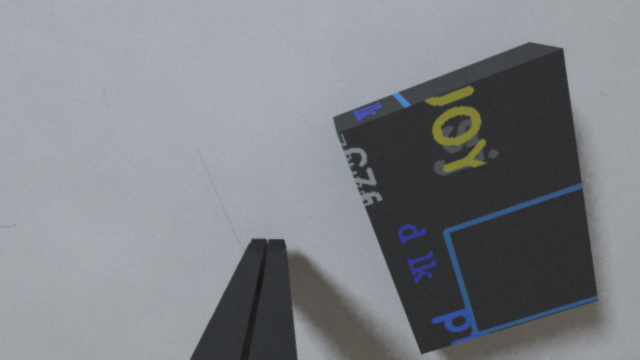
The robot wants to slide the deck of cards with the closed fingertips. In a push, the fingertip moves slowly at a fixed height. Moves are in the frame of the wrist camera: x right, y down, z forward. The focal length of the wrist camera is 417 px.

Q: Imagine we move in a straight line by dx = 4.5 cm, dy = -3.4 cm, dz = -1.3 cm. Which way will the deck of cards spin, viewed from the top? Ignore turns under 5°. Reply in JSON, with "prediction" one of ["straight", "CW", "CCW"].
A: {"prediction": "CW"}
